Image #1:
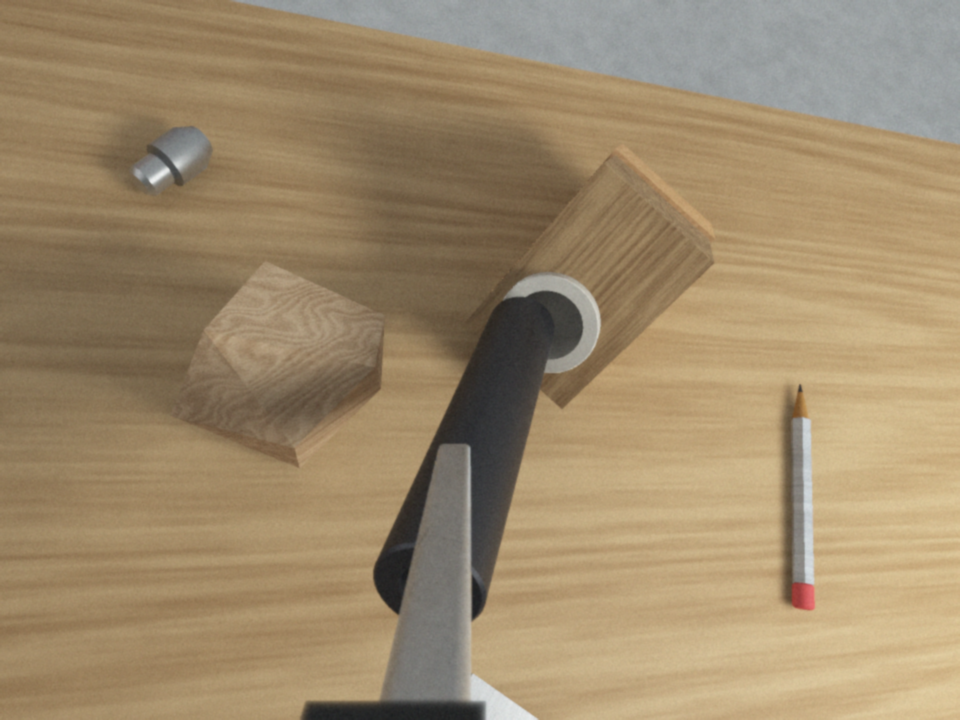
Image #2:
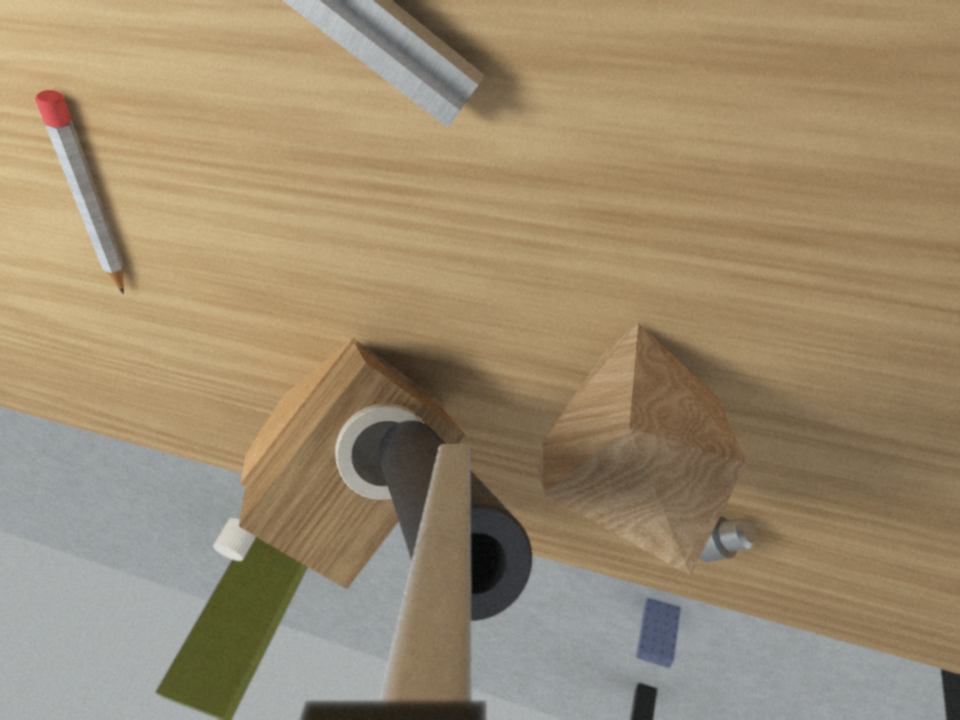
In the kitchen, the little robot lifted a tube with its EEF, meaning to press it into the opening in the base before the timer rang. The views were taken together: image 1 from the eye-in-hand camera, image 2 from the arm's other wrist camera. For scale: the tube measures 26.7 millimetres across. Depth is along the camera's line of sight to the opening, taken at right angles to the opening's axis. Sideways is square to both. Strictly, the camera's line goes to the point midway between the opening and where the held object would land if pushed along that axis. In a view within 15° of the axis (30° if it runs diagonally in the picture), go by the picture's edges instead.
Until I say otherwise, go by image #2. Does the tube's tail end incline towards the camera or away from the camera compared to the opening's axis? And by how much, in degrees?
8.9° towards
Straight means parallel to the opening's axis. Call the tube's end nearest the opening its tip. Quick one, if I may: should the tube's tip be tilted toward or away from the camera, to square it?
Toward
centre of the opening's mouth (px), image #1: [547, 325]
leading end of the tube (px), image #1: [521, 327]
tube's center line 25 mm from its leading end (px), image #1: [511, 356]
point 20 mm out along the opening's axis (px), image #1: [537, 341]
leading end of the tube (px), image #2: [410, 451]
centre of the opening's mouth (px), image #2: [385, 453]
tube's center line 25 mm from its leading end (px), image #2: [417, 463]
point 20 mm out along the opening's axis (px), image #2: [392, 470]
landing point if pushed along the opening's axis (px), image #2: [409, 450]
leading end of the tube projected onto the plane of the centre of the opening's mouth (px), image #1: [522, 325]
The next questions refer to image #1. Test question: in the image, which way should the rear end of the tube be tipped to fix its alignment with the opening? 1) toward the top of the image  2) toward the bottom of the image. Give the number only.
1
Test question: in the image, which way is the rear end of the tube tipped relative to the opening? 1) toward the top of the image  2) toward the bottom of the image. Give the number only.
2
